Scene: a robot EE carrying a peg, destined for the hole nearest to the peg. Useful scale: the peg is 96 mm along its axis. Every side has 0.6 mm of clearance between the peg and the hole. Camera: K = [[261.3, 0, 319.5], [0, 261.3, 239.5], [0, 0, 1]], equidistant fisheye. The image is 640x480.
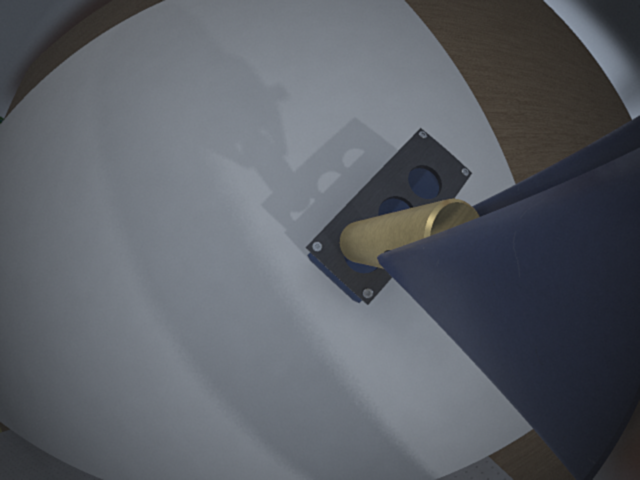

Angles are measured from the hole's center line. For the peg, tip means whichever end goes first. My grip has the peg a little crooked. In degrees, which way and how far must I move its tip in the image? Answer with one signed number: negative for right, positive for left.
-11.3°

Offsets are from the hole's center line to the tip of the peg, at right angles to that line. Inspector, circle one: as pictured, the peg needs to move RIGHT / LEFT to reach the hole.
Right

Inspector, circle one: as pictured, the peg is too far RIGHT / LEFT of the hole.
Left

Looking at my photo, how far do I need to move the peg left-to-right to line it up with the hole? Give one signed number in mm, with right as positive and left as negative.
+4.2 mm

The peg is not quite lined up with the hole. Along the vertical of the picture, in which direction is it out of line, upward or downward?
Upward

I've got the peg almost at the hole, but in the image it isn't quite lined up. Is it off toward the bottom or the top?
top

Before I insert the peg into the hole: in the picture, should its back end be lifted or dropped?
Lifted

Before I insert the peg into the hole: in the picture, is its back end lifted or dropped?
Dropped

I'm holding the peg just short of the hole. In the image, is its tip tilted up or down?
Up
